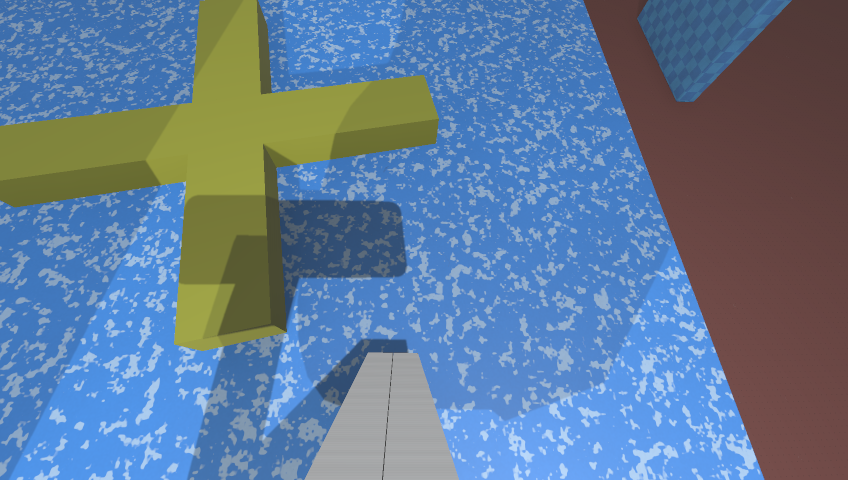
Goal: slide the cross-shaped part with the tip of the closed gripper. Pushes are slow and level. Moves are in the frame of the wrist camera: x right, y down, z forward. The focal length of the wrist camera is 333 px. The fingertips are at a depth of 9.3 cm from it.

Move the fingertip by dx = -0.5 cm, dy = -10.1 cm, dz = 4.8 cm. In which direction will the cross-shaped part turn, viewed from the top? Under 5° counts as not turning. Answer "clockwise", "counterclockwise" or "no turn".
counterclockwise

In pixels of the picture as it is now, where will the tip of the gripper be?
(390, 81)

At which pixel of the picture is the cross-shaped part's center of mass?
(235, 136)

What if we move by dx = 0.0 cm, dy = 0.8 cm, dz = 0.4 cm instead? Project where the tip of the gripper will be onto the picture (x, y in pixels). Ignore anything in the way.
(394, 386)
